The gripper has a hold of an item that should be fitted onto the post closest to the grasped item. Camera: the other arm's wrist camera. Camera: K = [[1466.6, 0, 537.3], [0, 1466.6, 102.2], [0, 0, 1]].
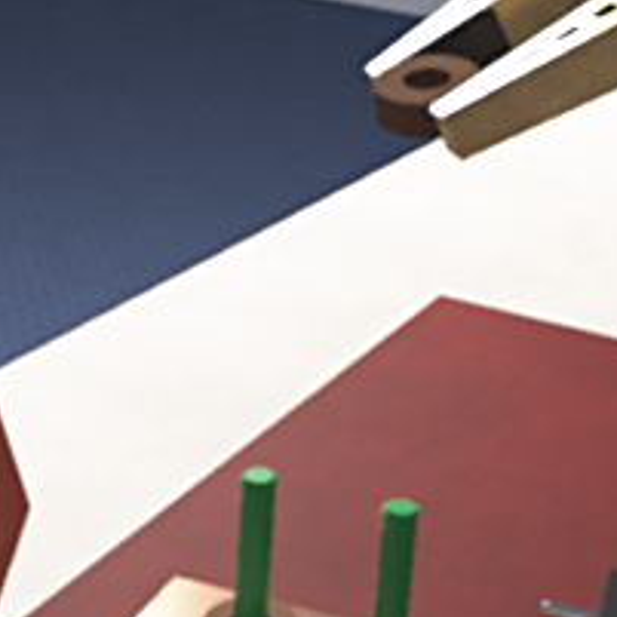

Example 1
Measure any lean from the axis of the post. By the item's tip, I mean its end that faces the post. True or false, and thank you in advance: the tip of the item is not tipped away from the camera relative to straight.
False

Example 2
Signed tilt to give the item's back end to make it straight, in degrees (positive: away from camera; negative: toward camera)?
+12.7°

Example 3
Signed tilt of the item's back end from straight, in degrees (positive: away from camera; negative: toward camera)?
-12.7°

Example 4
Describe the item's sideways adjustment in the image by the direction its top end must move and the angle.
Right, 8.4°

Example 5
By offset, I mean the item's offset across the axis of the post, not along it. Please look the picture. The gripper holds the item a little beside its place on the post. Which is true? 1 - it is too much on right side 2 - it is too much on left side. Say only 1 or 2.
2

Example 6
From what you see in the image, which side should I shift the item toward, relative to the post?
The right

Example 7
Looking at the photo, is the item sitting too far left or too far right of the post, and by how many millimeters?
Too far left, 1.5 mm
